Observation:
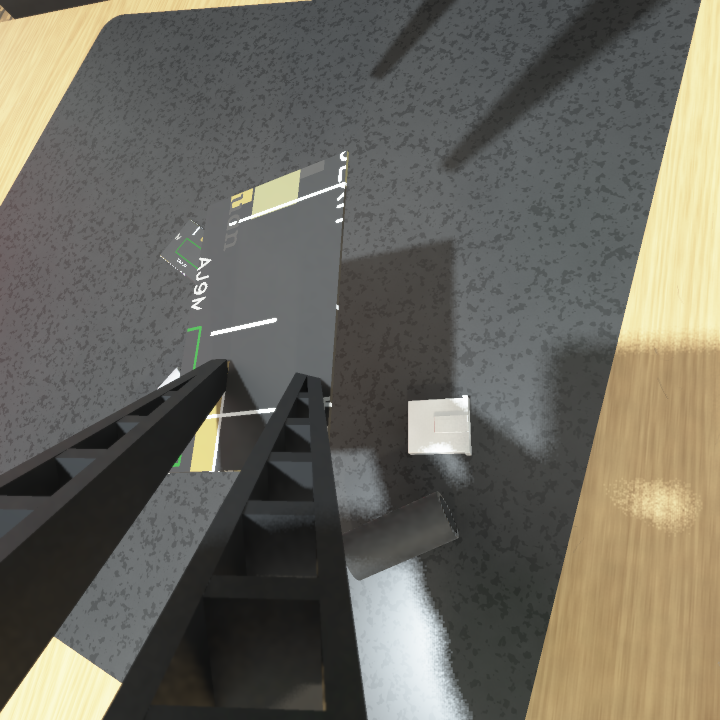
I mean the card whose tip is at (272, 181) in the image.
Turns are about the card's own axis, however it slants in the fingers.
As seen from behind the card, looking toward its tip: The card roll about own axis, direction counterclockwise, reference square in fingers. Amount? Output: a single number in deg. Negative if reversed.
30

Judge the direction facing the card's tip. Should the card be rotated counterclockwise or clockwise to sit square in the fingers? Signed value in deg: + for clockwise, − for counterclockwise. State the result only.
-30

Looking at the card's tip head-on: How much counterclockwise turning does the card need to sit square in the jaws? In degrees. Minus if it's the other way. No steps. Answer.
30

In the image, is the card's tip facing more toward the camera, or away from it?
away

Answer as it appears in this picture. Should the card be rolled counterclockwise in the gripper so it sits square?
no
